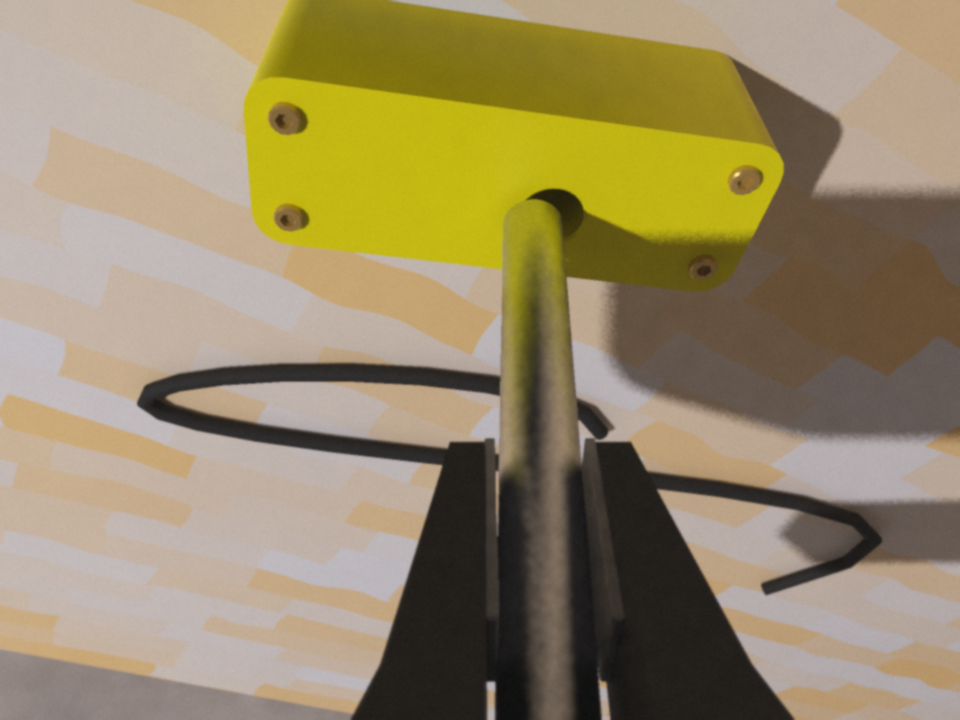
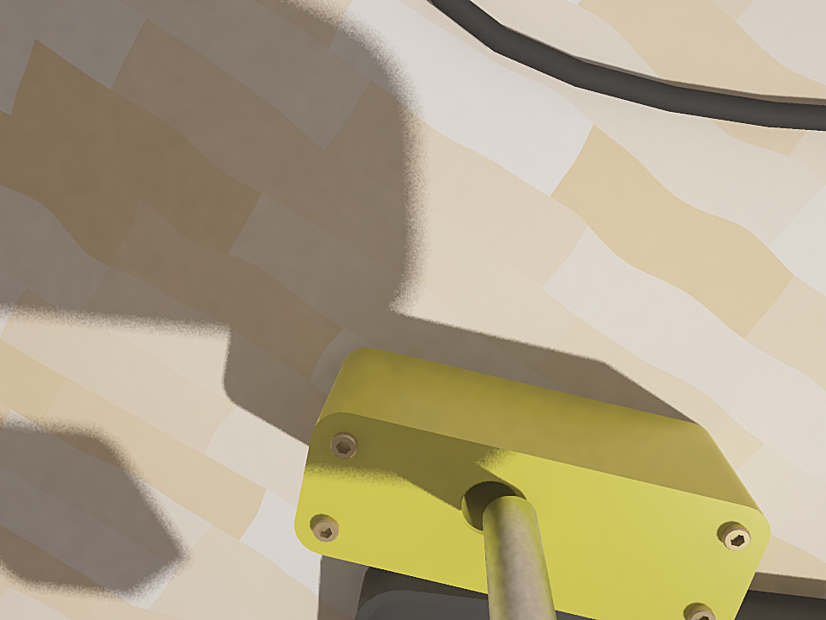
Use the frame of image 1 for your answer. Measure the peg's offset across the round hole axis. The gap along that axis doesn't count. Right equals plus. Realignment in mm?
3.0 mm
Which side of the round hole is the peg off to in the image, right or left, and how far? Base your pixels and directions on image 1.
Left, 3.0 mm
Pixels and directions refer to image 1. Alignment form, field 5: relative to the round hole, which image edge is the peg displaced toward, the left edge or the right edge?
Left edge
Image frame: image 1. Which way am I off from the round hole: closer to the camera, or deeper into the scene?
Closer to the camera.
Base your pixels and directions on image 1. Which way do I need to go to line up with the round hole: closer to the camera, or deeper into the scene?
Deeper into the scene.
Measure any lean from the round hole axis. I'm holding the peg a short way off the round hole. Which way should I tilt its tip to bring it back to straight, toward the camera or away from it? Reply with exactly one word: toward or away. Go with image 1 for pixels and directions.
toward
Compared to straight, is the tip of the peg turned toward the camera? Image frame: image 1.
No
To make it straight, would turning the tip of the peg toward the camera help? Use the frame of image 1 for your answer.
Yes
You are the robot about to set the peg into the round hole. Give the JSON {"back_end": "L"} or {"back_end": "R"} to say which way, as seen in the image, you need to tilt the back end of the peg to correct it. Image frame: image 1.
{"back_end": "R"}
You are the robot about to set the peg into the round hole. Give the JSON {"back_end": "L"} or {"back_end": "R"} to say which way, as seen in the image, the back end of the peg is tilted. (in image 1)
{"back_end": "L"}
